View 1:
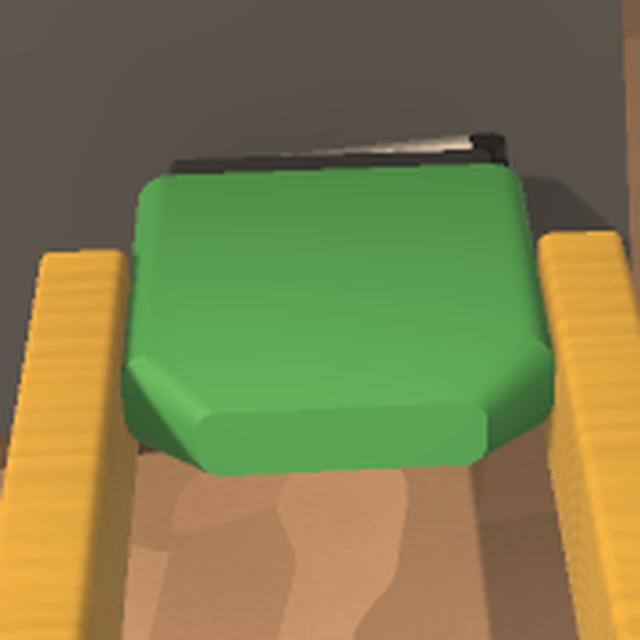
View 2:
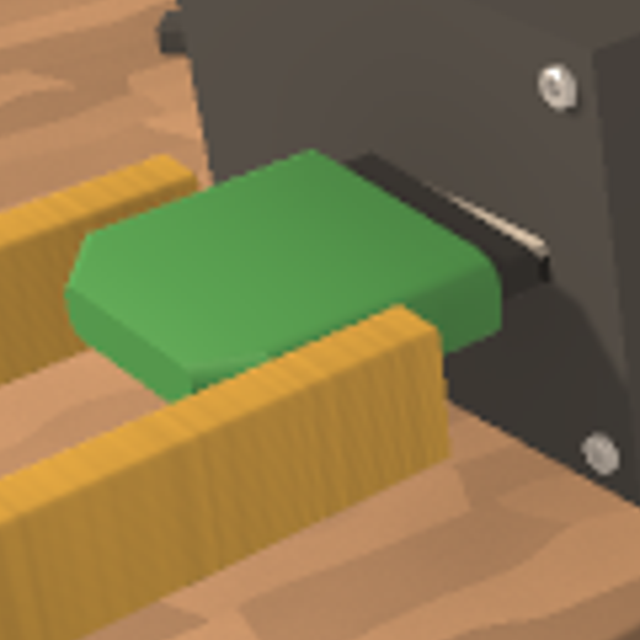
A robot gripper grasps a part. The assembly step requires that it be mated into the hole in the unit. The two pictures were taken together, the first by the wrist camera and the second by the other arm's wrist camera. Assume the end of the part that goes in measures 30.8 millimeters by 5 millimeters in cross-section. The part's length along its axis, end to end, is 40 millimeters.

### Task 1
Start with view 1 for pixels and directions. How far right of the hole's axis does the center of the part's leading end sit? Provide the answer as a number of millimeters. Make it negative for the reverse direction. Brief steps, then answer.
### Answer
Leading end at [330, 175], hole at [345, 173]
Gap along the axis ≈ 0.1 mm
Pushed straight in, it lands at [330, 174]
Its miss has a component of 14.8 px left
Scale that way ≈ 10.37 px/mm
Offset = 14.8 / 10.37 = 1.4 mm
Answer: -1.4
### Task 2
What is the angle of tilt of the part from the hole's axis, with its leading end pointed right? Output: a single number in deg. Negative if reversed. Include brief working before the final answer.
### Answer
Leading end at [330, 175]
30 mm back along its center line: [338, 363]
If it were straight, that would be at [338, 363]
The difference has a component of 0.0 px right
At about 11.88 px/mm, that's 0.0 / 11.88 = 0.0 mm
Its tail end leans asin(0.0 / 30) = 0° that way
Answer: 0
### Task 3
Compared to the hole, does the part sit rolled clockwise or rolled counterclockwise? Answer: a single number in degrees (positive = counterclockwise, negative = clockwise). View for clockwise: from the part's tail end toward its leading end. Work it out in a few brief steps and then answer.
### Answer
Across its leading end, its midline runs from [169, 181] to [490, 169]
Matched to the hole, that would run from [171, 192] to [489, 157]
So it's rolled about 5° clockwise
Answer: -5
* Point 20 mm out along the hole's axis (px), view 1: [352, 293]
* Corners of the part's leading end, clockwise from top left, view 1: [167, 158], [490, 147], [489, 191], [172, 203]
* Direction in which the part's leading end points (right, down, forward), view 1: [-0.08, -0.61, 0.79]
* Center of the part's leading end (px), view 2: [453, 217]
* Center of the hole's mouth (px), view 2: [462, 221]
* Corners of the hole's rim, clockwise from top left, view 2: [375, 158], [547, 242], [552, 287], [382, 202]
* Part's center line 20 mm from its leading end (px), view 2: [299, 281]
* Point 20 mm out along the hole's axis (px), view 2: [308, 285]
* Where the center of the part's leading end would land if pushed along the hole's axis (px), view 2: [454, 217]
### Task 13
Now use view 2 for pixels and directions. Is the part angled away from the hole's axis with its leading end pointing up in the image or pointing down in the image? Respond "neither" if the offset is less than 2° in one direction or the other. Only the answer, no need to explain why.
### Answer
neither
